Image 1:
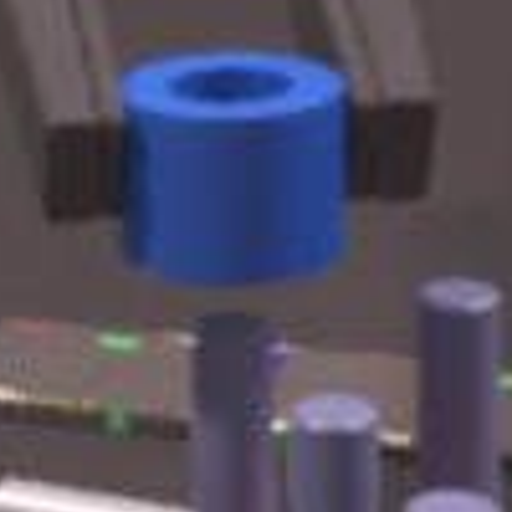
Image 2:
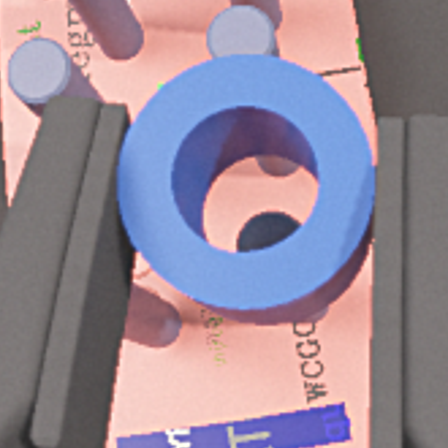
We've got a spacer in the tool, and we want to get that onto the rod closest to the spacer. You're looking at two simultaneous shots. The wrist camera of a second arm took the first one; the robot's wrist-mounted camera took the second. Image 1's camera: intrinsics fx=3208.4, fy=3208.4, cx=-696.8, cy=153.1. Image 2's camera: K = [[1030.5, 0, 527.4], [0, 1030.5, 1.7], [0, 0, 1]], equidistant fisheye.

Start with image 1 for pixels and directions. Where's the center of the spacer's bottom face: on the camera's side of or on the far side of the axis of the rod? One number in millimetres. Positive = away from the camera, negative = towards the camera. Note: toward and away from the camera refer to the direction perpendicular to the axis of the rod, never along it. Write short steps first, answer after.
Bottom at [232, 249], rod at [231, 324]
Gap along the axis ≈ 8.8 mm
Pushed straight on, it lands at [233, 329]
Its miss has a component of 5.7 px towards the camera
Scale that way ≈ 3.48 px/mm
Offset = 5.7 / 3.48 = 1.6 mm
=> -1.6
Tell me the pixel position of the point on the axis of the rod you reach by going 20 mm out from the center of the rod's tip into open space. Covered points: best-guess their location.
[228, 141]
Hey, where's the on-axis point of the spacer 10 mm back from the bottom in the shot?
[230, 157]
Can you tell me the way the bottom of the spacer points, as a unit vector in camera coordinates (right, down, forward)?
[0.10, 0.95, 0.29]
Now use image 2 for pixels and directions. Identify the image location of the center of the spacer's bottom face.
[265, 216]
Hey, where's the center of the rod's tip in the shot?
[272, 246]
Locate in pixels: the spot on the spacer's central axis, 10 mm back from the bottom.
[254, 196]
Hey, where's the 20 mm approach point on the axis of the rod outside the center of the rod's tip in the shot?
[251, 211]
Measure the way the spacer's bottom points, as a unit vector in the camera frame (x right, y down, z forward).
[-0.14, 0.38, 0.91]
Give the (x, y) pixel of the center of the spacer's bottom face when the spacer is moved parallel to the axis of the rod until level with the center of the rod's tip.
[273, 231]
